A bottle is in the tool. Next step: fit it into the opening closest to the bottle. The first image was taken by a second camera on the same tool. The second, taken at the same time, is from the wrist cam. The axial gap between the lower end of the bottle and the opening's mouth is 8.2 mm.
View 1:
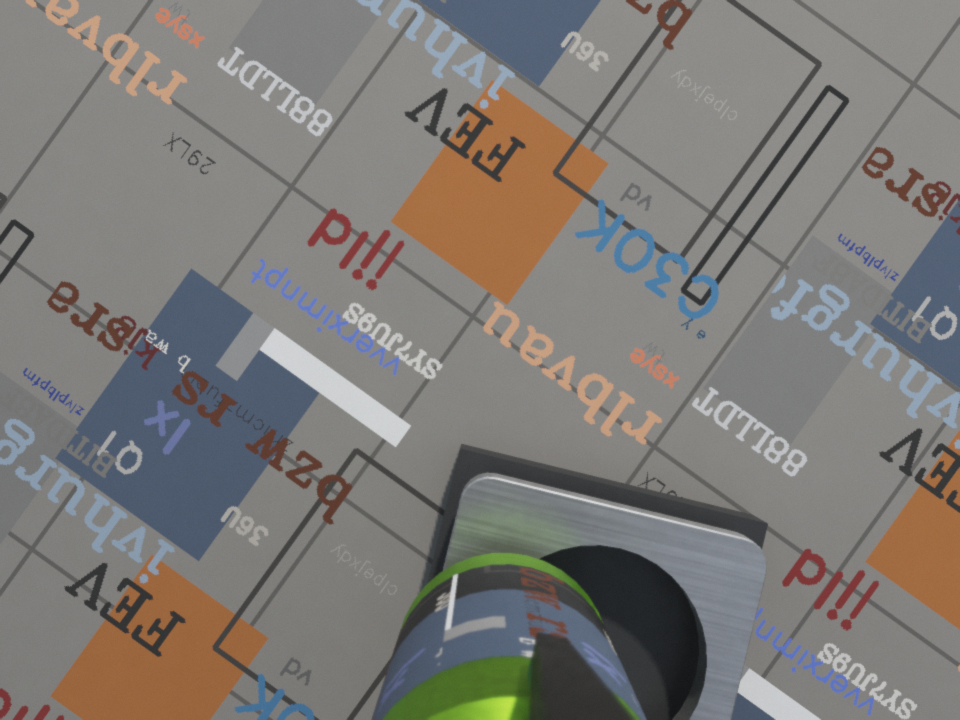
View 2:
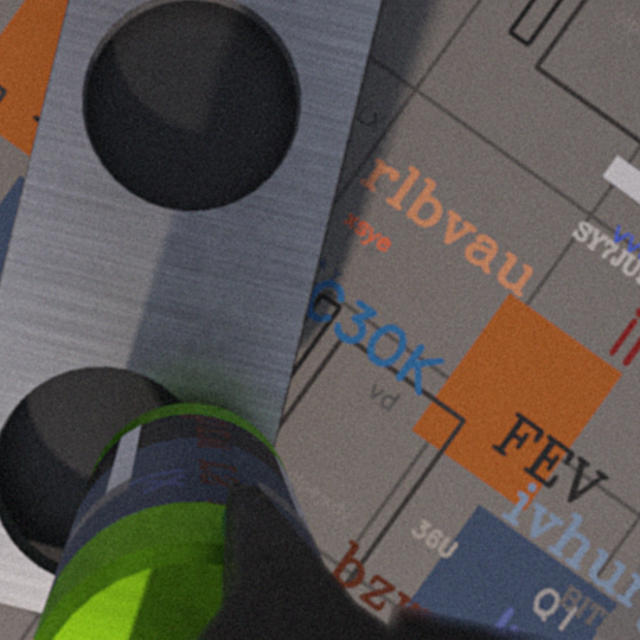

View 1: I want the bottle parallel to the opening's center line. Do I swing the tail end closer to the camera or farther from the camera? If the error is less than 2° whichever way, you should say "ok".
ok

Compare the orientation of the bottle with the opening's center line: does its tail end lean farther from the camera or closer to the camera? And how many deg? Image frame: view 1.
0°

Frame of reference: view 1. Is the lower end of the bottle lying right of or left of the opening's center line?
left

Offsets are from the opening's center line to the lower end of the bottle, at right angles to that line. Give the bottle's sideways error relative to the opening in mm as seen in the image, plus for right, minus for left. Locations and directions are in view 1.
-20.4 mm

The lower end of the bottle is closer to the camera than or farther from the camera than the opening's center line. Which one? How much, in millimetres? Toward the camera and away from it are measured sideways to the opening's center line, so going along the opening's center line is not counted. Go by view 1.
closer, 8.0 mm

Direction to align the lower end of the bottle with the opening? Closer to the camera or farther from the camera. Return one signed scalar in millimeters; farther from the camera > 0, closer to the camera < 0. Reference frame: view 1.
8.0

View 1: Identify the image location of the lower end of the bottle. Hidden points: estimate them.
[502, 656]

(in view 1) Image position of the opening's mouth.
[593, 658]

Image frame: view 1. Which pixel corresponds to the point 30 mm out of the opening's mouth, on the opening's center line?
[613, 713]

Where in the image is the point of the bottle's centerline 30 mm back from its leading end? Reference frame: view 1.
[505, 713]

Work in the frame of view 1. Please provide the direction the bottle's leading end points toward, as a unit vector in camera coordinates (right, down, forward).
[0.00, 0.00, 1.00]

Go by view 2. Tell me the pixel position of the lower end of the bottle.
[189, 502]

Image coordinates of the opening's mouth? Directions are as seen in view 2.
[100, 476]

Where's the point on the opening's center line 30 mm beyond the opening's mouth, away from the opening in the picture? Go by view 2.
[85, 523]

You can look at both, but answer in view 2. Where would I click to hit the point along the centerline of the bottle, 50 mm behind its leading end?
[191, 608]

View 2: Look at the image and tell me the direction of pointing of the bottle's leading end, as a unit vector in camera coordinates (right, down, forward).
[0.00, 0.00, 1.00]

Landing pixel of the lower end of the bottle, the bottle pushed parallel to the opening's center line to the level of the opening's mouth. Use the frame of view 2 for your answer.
[188, 490]

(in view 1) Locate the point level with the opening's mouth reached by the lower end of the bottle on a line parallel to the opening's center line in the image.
[501, 643]

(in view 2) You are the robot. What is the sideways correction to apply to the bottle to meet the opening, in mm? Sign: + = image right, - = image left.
-21.9 mm
